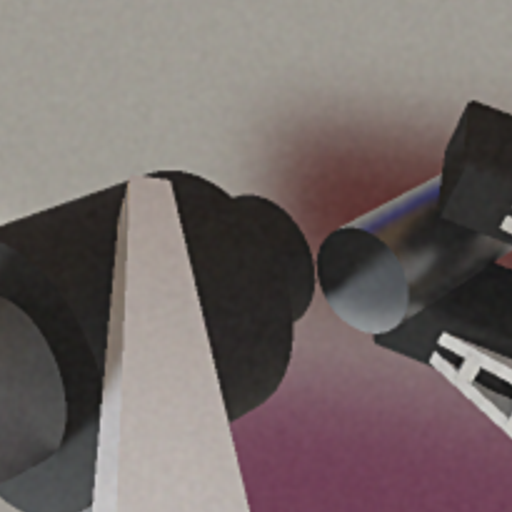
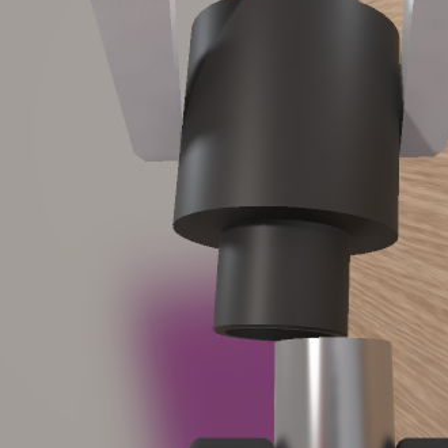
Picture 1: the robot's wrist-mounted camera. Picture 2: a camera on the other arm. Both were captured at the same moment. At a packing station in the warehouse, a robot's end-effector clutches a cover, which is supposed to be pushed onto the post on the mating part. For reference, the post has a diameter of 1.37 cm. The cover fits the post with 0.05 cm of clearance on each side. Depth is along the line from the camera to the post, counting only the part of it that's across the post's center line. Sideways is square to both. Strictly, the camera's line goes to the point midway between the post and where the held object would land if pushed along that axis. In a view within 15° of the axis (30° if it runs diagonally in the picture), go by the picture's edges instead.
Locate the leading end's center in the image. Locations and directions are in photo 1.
[261, 260]

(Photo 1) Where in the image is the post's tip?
[361, 280]

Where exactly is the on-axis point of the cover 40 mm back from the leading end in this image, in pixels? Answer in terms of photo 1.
[27, 369]

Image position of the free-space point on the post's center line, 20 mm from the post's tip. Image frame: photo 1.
[257, 341]

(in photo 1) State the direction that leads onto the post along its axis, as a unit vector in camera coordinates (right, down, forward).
[0.70, -0.23, 0.67]

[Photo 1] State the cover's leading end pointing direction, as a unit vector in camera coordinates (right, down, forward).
[0.70, -0.19, 0.69]

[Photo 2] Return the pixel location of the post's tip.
[333, 343]

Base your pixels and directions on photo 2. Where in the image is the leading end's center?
[280, 335]

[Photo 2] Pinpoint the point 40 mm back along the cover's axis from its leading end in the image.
[294, 57]

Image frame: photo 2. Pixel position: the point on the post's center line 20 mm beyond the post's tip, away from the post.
[331, 178]

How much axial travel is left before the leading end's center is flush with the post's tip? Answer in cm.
0.21 cm

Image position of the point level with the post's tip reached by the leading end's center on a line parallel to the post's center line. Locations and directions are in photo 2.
[280, 351]

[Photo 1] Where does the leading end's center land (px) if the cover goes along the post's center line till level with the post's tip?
[271, 255]

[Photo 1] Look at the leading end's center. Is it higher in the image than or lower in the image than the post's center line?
higher

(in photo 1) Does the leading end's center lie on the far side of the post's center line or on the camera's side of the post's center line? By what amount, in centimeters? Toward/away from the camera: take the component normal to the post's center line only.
far side, 1.16 cm

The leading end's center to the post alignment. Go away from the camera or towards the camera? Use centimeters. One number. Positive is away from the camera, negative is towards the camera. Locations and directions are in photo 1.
-1.16

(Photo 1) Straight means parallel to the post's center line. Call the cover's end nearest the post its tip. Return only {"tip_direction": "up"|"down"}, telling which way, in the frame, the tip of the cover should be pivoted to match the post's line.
{"tip_direction": "up"}

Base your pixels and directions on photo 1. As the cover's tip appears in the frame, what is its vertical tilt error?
Tip tilted down

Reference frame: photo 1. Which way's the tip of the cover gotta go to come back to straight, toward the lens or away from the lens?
Toward

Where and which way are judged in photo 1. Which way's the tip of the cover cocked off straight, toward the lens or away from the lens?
Away

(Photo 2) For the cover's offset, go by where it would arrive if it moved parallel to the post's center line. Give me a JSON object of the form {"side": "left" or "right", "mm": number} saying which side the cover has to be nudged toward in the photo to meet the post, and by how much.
{"side": "right", "mm": 6.6}

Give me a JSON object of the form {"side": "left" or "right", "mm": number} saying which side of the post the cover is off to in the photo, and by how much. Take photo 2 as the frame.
{"side": "left", "mm": 6.6}
